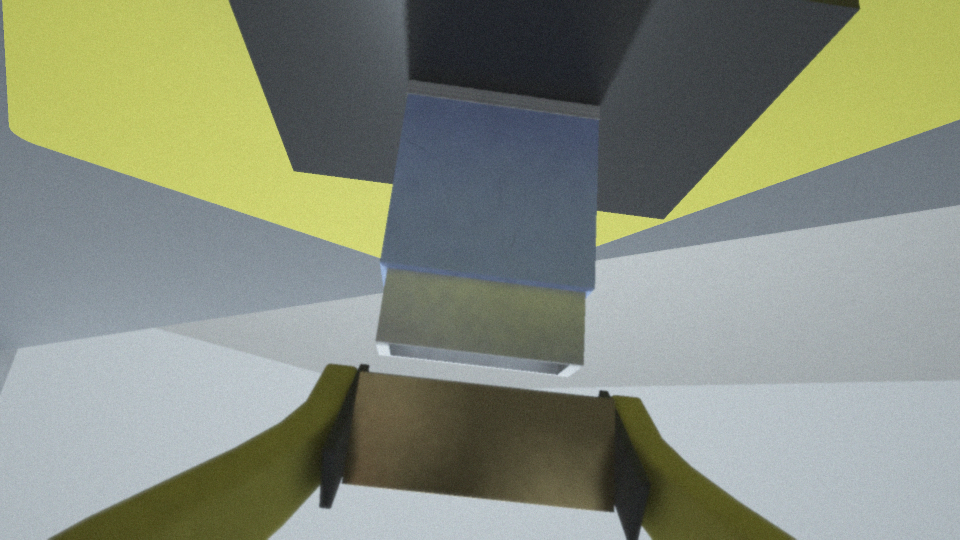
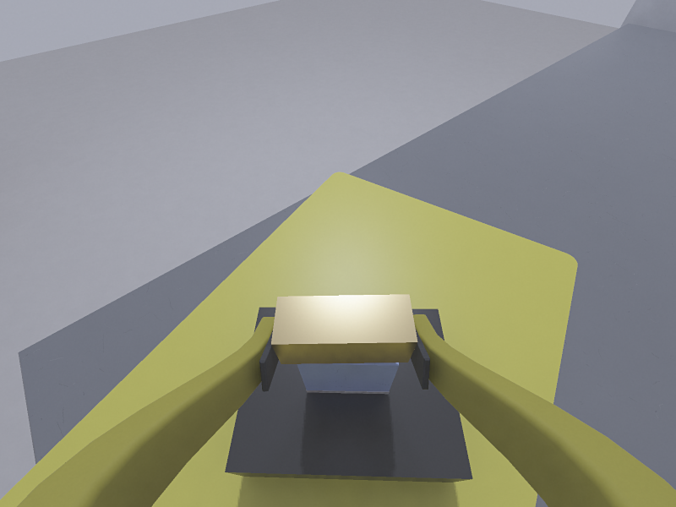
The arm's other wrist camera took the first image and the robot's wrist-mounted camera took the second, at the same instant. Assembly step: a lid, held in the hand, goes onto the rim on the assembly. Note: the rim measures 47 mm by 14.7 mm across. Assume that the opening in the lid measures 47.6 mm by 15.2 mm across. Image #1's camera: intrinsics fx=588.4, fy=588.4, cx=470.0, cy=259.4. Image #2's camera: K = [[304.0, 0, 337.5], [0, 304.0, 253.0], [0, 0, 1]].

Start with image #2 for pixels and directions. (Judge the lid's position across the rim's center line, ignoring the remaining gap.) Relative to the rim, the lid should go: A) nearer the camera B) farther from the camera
B
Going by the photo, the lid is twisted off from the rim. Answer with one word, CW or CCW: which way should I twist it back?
CW
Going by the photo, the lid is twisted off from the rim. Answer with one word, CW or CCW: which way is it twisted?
CCW
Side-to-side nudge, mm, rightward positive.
1.7 mm
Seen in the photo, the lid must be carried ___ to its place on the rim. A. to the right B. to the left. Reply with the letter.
A
